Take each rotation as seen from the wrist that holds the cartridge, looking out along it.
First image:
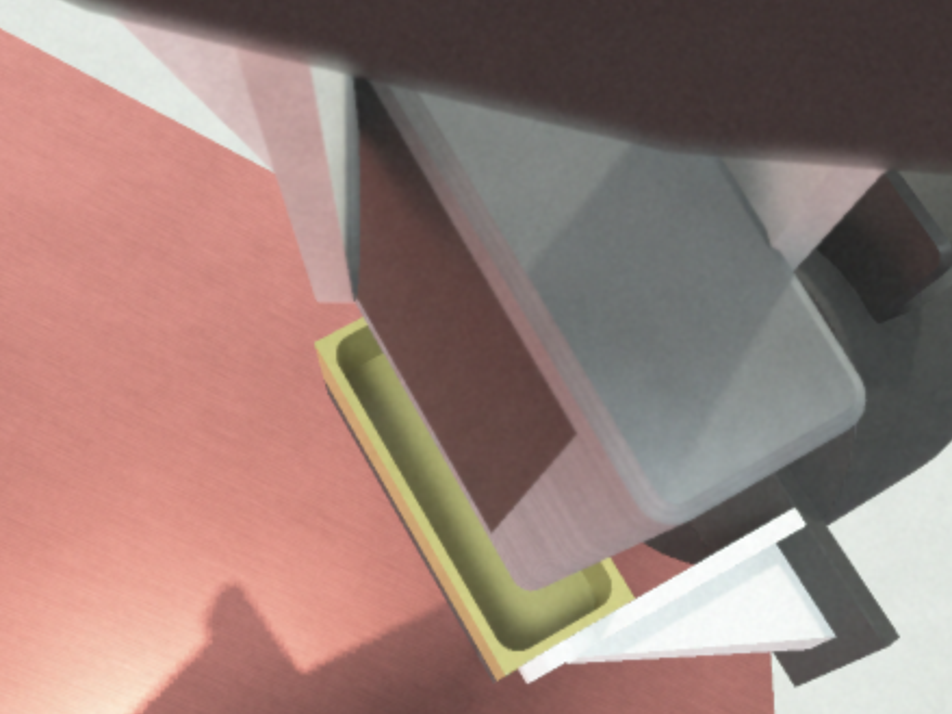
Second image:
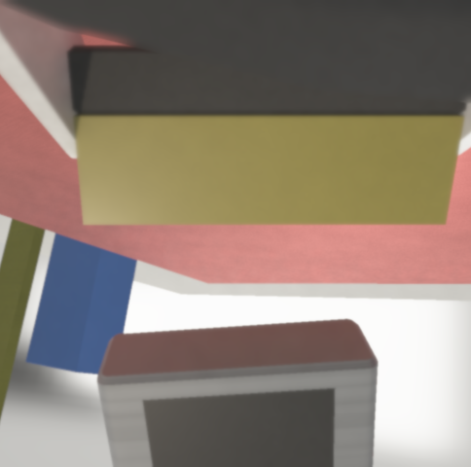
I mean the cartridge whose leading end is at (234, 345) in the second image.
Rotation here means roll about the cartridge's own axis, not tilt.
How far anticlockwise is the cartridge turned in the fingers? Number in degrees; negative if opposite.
+29
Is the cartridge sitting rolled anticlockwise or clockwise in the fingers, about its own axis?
Anticlockwise
